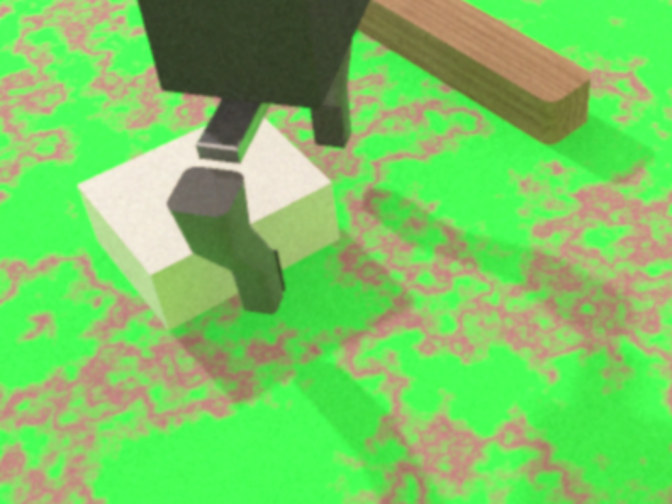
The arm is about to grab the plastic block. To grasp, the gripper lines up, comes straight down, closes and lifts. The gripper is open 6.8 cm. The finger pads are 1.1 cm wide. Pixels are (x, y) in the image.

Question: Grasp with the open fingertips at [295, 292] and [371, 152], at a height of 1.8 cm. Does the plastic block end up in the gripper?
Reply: No
